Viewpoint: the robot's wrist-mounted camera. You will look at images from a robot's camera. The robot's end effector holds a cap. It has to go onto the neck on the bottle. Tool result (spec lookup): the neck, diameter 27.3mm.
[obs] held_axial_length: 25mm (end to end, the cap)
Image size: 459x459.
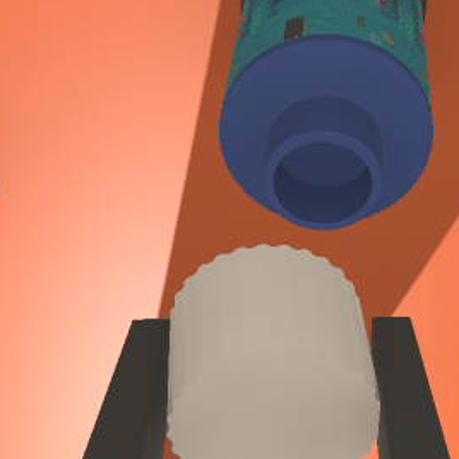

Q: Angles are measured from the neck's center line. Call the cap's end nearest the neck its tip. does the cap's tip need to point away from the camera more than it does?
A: no
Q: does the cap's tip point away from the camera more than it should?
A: yes
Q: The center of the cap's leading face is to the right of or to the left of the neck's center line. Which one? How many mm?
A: 8.8 mm left
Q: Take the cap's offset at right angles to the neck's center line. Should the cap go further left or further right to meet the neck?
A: right
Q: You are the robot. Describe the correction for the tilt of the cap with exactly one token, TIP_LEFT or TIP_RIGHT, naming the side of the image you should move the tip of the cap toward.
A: TIP_RIGHT
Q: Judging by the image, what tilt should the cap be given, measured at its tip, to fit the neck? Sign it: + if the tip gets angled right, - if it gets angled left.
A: 8°
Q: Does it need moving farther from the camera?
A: Yes.
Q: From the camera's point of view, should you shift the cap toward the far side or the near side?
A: The far side
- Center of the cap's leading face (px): (265, 321)
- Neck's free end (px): (322, 184)
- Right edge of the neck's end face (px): (380, 189)
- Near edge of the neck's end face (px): (327, 134)
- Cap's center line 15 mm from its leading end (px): (271, 383)
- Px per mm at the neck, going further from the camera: 3.6
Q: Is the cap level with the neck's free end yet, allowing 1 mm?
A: No
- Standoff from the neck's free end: 55.5 mm
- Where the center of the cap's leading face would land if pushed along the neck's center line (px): (286, 140)
